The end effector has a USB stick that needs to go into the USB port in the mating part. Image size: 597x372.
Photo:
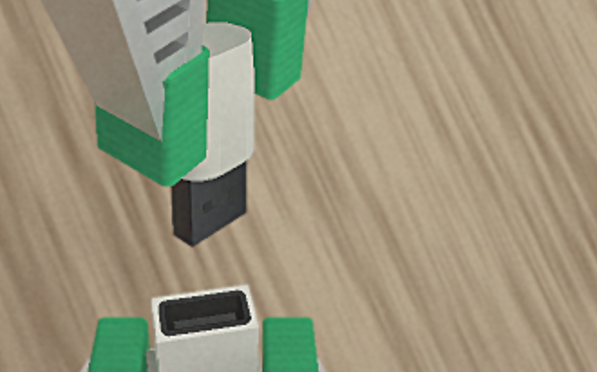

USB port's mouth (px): [204, 312]
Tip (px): [210, 224]
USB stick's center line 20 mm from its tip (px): [207, 109]
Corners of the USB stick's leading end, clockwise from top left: [171, 235], [227, 201], [248, 213], [192, 249]
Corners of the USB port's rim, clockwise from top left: [163, 305], [239, 294], [245, 319], [166, 331]
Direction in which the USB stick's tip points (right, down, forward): [0.02, 0.94, 0.35]
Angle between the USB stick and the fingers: 10 degrees
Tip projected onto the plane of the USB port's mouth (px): [211, 281]
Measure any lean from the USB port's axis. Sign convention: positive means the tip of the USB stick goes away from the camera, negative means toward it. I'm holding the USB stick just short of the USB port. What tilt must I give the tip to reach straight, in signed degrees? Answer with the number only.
10
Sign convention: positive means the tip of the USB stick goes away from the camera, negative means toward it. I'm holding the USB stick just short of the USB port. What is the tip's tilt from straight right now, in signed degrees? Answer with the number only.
-10
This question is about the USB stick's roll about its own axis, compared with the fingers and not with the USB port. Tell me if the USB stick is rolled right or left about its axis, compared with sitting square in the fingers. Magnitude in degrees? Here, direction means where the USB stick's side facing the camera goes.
7 degrees left
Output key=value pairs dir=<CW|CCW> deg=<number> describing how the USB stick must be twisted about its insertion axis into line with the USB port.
dir=CW deg=35
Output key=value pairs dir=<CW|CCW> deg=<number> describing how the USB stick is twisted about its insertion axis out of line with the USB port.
dir=CCW deg=35
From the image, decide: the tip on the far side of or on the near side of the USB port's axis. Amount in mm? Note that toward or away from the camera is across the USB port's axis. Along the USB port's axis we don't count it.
6 mm to the far side
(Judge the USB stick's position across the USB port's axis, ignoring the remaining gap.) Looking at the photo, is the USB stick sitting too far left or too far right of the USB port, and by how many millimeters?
Too far right, 1 mm
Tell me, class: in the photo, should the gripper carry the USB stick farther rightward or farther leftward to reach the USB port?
It should carry it farther leftward.
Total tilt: 10 degrees
